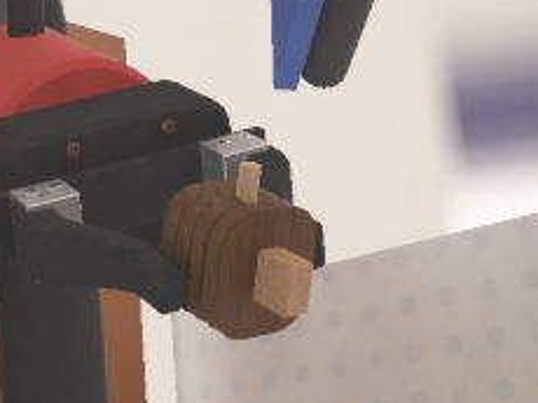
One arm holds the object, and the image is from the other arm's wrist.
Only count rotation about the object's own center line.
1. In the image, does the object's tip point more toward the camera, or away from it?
toward
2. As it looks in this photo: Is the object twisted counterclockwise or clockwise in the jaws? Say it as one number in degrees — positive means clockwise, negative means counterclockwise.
11
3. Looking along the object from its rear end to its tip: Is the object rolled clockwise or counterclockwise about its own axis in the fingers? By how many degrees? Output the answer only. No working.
11° counterclockwise
